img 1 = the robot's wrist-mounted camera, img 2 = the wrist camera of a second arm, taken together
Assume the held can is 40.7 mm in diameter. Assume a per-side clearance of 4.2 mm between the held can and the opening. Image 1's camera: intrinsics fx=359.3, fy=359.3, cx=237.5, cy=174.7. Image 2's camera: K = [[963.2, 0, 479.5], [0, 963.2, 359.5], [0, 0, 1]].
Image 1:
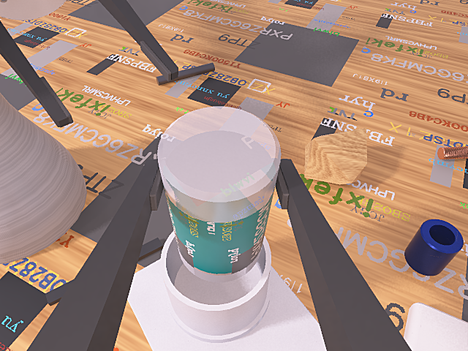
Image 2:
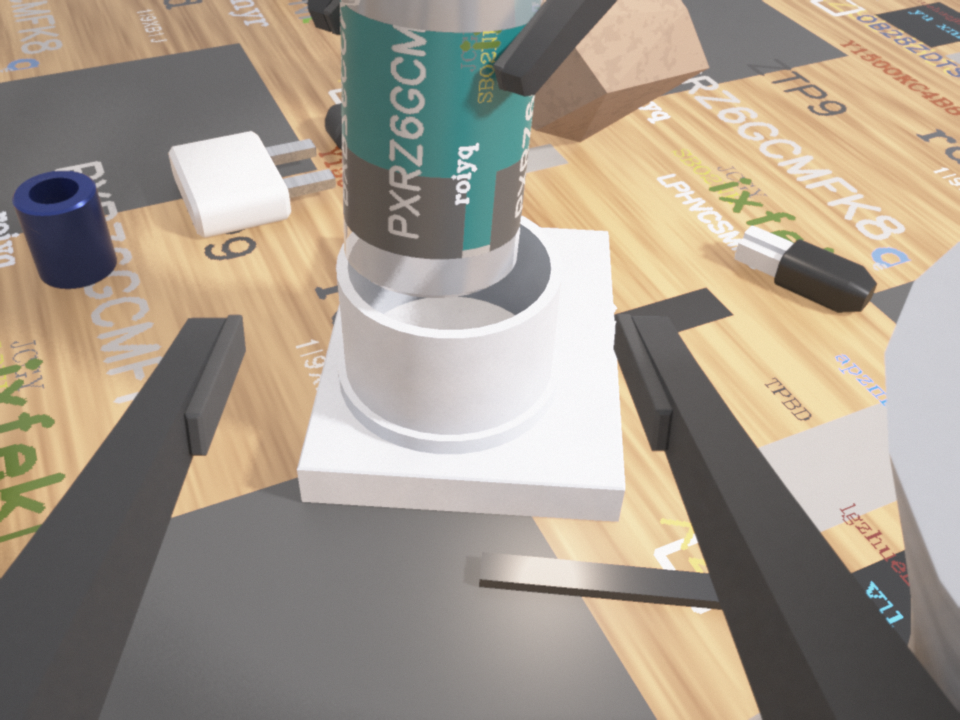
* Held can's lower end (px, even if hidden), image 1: (220, 243)
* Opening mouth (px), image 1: (216, 256)
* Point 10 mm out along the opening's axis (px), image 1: (215, 245)
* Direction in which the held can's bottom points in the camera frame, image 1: [-0.04, 0.58, 0.81]
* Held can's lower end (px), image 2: (430, 255)
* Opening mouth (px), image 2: (449, 262)
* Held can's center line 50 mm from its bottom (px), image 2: (440, 45)
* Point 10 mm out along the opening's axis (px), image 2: (450, 228)
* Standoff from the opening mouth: 4.0 mm
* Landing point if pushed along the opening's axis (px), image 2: (430, 269)
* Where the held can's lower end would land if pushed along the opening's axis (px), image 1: (220, 247)
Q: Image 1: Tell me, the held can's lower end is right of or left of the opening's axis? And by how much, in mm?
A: Right, 2.5 mm
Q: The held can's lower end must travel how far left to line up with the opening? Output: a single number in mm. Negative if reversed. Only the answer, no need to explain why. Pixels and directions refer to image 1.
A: +2.5
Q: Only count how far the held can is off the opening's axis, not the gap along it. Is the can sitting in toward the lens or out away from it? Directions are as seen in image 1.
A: out
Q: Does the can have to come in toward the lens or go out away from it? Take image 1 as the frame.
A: in
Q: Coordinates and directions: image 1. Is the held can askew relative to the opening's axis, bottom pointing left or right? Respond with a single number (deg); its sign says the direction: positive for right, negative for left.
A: -1
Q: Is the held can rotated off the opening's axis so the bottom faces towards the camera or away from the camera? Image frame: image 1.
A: Away
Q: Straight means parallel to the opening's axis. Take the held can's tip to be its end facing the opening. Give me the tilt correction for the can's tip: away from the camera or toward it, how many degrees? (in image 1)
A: Toward the camera, 7°
